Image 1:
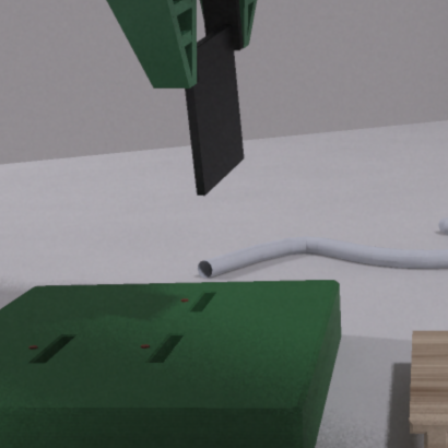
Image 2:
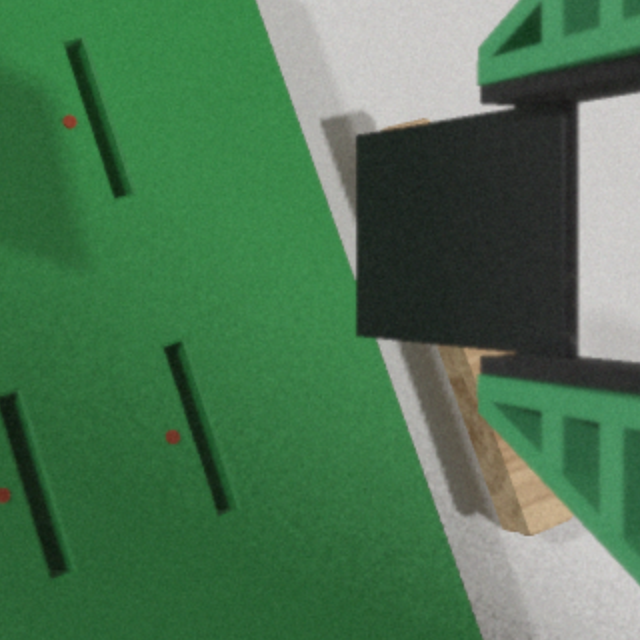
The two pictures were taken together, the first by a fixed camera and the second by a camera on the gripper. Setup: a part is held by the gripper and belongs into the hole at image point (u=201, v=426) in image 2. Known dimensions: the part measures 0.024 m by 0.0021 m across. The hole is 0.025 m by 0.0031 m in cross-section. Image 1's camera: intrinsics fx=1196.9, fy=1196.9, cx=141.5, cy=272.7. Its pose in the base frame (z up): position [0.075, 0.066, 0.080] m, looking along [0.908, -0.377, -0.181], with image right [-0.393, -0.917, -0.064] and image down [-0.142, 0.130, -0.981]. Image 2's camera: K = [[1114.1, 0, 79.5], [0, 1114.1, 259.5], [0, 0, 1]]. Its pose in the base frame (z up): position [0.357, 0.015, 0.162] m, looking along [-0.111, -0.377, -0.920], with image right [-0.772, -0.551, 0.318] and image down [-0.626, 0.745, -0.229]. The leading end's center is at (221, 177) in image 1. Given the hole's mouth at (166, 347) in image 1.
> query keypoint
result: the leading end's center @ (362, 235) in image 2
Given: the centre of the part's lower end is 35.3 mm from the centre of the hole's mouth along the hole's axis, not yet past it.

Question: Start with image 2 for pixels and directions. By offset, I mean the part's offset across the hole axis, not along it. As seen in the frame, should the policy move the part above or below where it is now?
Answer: Below

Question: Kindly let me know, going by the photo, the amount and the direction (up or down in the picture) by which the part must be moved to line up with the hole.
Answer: Down, 16.6 mm

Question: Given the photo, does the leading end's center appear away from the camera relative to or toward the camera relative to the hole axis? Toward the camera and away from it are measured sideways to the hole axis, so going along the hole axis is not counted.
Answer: Away

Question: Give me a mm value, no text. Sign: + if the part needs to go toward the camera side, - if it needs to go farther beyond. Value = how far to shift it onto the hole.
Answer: 11.8

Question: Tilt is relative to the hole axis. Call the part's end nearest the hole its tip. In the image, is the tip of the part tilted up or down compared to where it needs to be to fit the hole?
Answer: up

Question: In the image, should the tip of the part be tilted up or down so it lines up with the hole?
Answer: down

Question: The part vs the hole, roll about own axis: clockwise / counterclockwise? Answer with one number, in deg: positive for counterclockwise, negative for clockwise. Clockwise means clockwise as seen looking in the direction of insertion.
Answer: -14
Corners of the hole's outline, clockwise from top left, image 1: (170, 333), (183, 333), (162, 361), (147, 362)
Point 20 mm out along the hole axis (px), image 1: (160, 257)
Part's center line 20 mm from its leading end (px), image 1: (212, 91)
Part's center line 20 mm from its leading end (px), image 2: (481, 231)
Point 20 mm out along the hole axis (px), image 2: (267, 412)
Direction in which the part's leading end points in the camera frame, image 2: [-0.37, 0.00, 0.93]
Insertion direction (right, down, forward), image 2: [-0.32, 0.23, 0.92]
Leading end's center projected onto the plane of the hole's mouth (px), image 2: (231, 295)
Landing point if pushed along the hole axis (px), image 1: (229, 328)

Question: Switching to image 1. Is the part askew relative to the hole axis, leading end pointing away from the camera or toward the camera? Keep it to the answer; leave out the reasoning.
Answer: Away

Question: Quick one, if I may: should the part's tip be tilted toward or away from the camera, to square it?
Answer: Toward

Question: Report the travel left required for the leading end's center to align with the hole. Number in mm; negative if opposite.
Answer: 14.4

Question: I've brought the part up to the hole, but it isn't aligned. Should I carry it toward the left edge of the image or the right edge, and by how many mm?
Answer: The left edge, 14.4 mm
